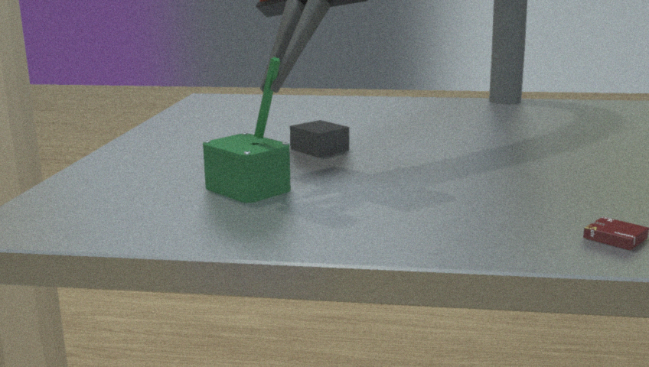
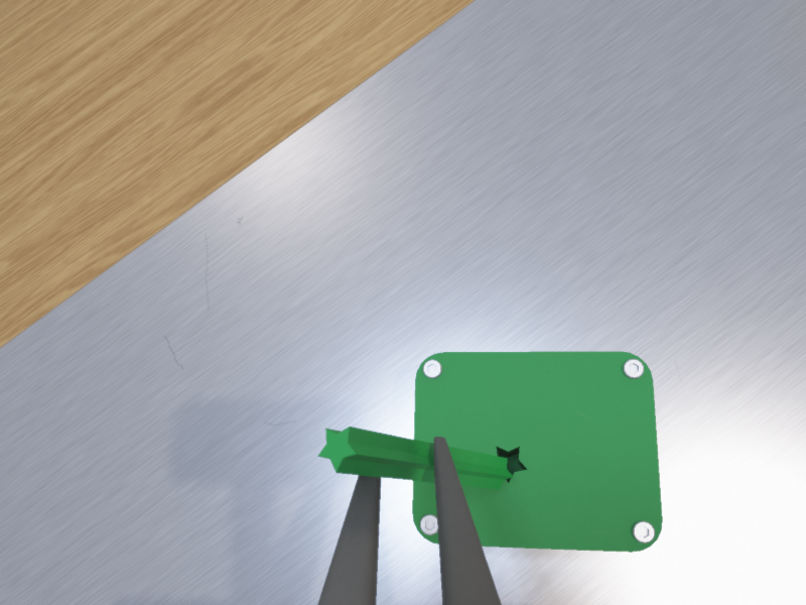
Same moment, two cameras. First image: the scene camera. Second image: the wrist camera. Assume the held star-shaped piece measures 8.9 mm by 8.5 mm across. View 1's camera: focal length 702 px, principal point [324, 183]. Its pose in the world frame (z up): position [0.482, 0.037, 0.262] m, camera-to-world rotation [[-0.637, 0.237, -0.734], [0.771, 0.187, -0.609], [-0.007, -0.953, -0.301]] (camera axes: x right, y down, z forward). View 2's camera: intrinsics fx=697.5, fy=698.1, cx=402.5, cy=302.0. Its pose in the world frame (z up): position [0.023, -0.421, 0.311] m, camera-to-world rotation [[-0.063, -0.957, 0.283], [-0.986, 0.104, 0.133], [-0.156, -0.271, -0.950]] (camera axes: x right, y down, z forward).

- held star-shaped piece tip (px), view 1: [258, 136]
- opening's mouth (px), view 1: [254, 143]
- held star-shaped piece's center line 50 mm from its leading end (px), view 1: [269, 89]
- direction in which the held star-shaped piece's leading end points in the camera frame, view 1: [-0.24, 0.81, 0.53]
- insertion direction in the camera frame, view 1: [0.01, 0.95, 0.30]
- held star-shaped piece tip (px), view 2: [499, 472]
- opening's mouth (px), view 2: [508, 462]
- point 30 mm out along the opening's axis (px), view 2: [506, 456]
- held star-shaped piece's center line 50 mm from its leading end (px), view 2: [413, 459]
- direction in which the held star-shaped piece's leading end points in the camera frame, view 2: [0.50, 0.26, 0.83]
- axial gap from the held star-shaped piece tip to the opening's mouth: 0.67 cm
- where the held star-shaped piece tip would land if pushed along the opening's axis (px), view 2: [499, 473]
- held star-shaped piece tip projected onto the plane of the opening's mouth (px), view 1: [259, 143]
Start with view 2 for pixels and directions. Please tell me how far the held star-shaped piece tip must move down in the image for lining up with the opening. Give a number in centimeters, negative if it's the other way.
-0.30
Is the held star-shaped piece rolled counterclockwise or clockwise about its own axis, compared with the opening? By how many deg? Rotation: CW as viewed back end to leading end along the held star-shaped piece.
counterclockwise, 2°
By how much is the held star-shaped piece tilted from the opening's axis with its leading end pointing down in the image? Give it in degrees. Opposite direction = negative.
1
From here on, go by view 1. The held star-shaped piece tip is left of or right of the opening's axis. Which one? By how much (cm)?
right, 0.39 cm
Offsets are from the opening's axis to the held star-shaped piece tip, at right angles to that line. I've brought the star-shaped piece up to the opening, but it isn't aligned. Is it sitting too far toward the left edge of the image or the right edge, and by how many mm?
The right edge, 3.9 mm
